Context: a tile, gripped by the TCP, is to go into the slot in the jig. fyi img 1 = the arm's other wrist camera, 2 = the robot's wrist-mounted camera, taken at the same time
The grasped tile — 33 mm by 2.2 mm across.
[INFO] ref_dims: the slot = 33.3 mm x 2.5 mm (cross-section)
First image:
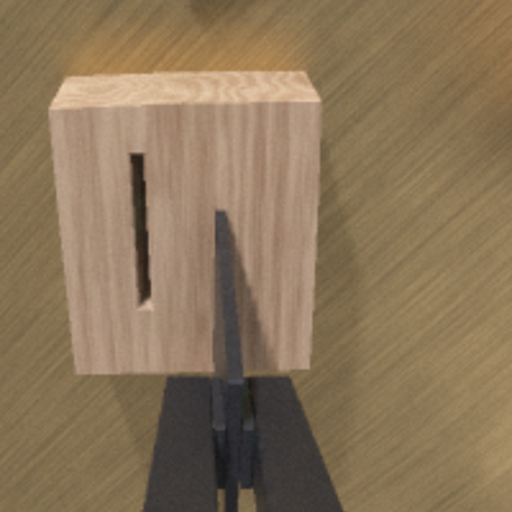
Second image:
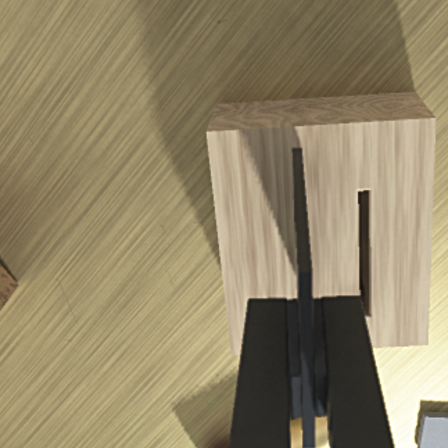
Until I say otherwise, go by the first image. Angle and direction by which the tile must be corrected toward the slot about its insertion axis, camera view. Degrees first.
2° counterclockwise

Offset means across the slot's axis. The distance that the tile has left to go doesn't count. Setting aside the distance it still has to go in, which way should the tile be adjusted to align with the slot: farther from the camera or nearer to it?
Nearer

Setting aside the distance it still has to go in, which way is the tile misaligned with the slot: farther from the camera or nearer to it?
Farther

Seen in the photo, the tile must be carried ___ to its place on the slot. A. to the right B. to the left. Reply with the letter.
B
